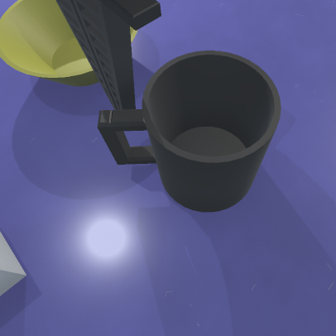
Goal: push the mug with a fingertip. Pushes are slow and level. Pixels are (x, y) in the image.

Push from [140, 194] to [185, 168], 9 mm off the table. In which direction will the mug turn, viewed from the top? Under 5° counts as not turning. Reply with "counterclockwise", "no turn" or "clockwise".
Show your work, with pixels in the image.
In the image, it goes mostly right.
The center of mass is at [199, 143]. Projected to the push's height, it's at [199, 161].
The push's line passes through the center of mass.
Pushing right, through the center of mass, slides it with almost no turn.
Answer: no turn
